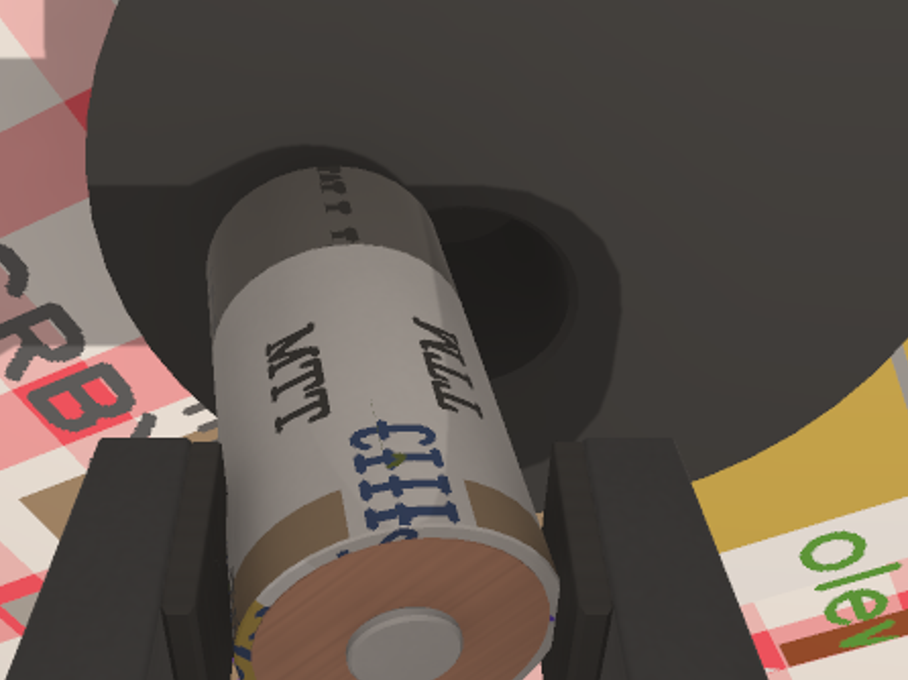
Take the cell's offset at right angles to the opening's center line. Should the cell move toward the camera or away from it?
away
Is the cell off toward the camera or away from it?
toward
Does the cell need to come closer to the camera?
No.
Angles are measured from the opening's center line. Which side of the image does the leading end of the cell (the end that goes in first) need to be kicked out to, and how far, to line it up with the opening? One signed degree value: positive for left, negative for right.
-10°
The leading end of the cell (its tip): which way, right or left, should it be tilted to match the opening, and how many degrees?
Right, 10°
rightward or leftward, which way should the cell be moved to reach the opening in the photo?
rightward
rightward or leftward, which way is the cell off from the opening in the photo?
leftward
